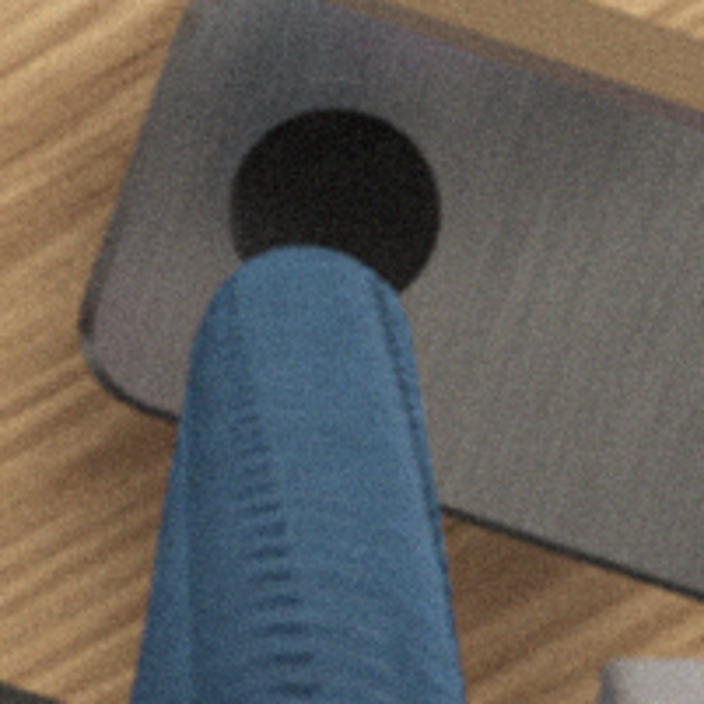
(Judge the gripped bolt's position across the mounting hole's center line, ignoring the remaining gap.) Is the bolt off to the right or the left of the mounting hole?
It's off to the left.
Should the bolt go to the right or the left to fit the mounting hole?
It should go to the right.
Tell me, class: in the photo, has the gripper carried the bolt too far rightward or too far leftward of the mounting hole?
It has carried it too far leftward.
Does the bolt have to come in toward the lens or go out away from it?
in
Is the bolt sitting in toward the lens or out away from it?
out
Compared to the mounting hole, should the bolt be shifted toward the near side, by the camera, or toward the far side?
Toward the near side, 4.8 mm.
